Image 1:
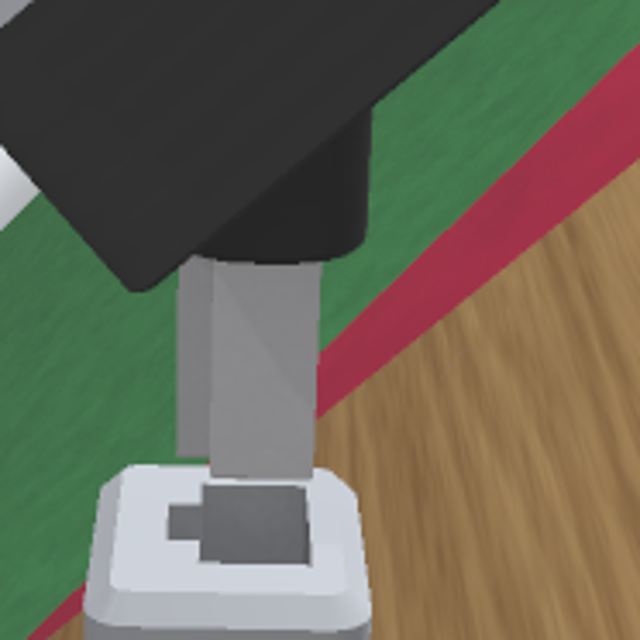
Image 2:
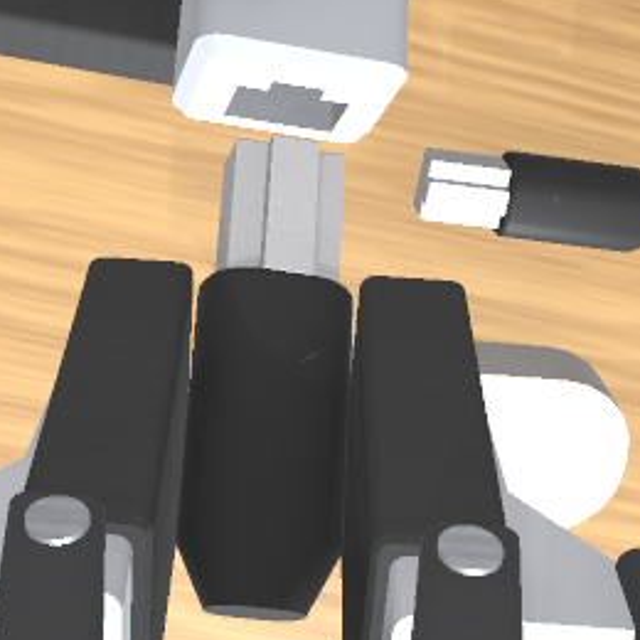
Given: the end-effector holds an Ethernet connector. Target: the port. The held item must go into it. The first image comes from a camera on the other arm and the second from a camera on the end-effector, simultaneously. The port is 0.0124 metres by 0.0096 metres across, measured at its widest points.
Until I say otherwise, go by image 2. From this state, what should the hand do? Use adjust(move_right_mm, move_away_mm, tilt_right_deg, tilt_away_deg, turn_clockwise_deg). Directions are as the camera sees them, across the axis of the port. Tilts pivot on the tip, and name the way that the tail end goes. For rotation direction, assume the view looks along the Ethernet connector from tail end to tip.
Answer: adjust(-0.1, -0.3, 0, 0, 0)
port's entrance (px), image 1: [254, 523]
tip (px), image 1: [259, 445]
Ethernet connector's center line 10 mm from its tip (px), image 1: [263, 303]
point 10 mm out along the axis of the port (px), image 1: [258, 385]
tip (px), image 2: [283, 157]
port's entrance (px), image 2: [285, 109]
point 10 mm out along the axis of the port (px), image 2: [280, 194]
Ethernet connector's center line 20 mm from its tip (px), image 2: [272, 337]
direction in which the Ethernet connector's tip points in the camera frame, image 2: [0.07, -0.89, 0.46]
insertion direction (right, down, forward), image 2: [0.07, -0.89, 0.46]
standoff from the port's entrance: 5.6 mm
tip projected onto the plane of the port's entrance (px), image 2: [286, 110]
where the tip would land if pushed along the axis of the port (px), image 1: [257, 521]
